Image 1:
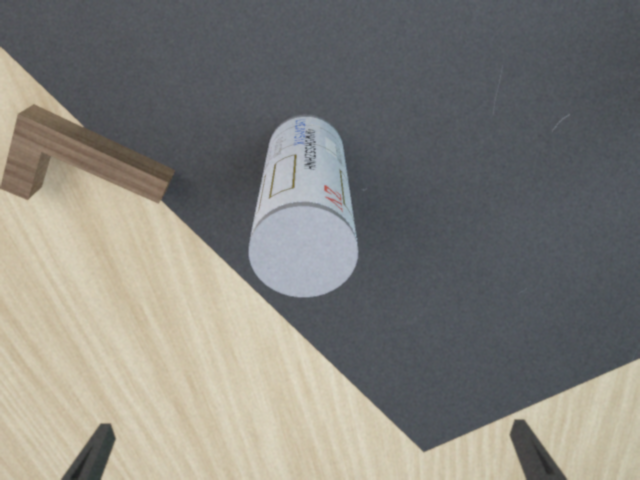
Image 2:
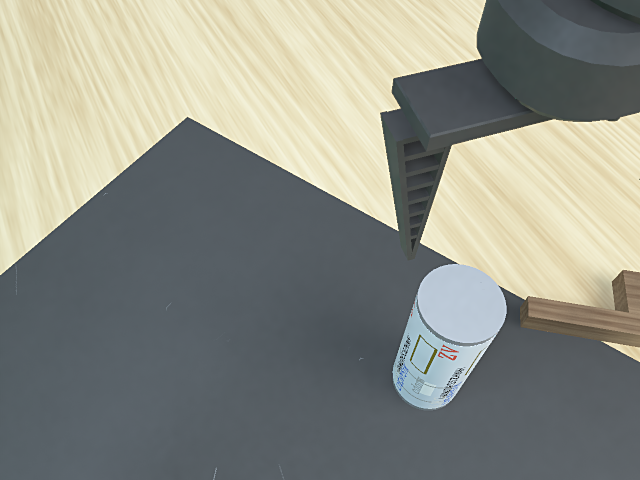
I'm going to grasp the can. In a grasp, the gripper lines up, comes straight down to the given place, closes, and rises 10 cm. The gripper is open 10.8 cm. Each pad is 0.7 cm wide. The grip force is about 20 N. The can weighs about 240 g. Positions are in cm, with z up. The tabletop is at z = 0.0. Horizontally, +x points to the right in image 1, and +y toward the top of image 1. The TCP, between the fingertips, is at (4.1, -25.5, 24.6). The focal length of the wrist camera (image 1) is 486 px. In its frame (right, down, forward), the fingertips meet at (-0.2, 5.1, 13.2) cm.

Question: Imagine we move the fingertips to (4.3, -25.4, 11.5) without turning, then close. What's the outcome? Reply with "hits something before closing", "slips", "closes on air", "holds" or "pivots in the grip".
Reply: slips

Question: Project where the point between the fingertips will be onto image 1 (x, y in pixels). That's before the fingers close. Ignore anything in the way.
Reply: (317, 200)

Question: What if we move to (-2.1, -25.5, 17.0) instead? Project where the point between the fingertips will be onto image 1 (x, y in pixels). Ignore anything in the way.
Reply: (160, 267)

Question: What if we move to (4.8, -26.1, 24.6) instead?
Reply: (339, 442)

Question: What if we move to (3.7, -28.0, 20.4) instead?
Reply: (304, 374)

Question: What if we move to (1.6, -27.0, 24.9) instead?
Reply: (227, 471)
